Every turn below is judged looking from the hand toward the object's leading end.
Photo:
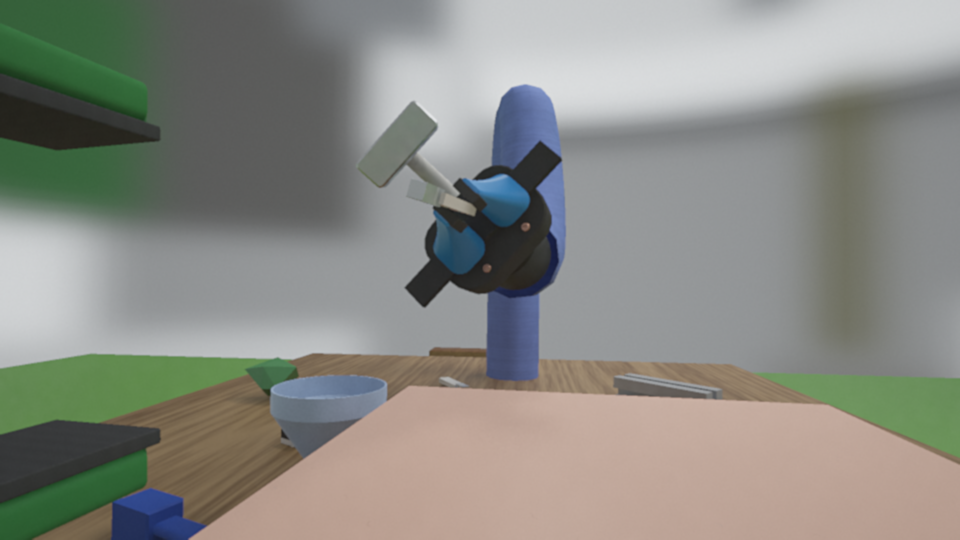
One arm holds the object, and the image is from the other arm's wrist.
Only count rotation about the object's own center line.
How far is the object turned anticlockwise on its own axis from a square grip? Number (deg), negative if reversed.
-26
